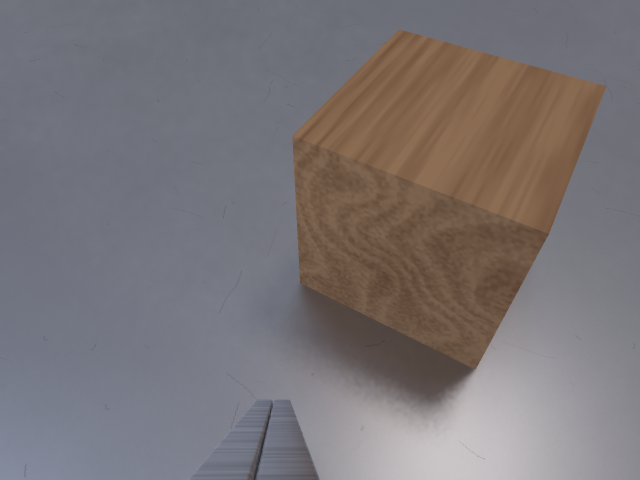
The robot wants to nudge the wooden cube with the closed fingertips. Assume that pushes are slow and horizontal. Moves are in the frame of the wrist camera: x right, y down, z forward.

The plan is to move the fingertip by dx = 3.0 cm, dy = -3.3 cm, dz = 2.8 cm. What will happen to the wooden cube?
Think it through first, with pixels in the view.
The push goes from [274, 433] to [391, 274].
In the view, it goes mostly up.
The center of mass is at [436, 195]. Projected to the push's height, it's at [427, 231].
The push's line passes through the center of mass.
Pushing up, through the center of mass, slides it with almost no turn.
Answer: It slides along with almost no turn.
